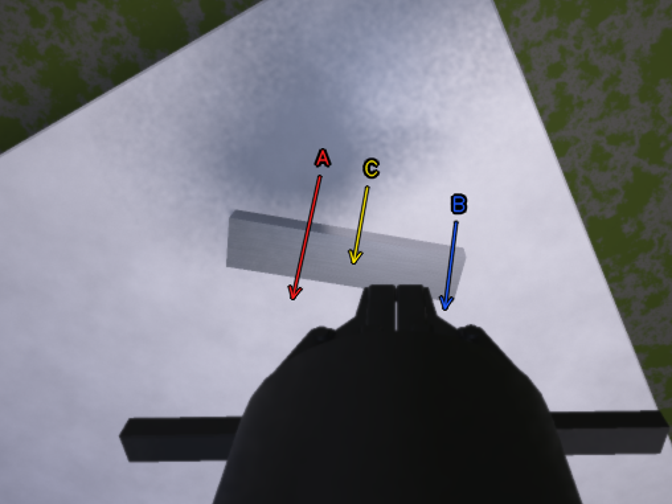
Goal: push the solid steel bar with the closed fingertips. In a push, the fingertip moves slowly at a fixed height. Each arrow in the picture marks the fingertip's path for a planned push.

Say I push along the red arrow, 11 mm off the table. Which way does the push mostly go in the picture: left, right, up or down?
down

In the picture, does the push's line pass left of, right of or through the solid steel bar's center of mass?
Left of it

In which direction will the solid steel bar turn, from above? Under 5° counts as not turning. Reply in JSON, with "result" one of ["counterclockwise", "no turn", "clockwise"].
{"result": "counterclockwise"}
